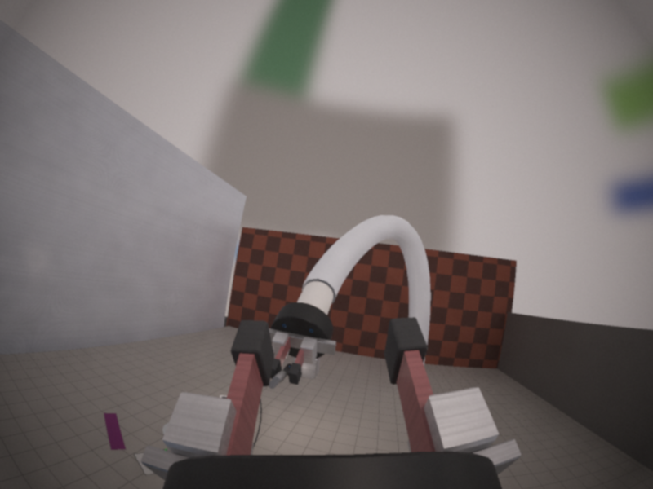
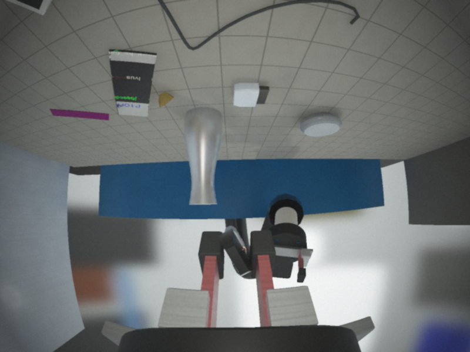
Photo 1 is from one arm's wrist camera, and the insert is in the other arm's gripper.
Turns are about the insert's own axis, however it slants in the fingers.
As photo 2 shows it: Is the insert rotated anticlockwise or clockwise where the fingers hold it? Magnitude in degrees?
anticlockwise, 28°
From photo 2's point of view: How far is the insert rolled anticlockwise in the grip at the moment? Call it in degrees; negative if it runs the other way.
28
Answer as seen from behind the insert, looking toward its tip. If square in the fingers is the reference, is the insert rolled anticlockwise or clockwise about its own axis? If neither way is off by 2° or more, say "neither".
anticlockwise
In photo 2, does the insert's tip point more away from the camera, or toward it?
away
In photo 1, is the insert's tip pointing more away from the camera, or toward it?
toward
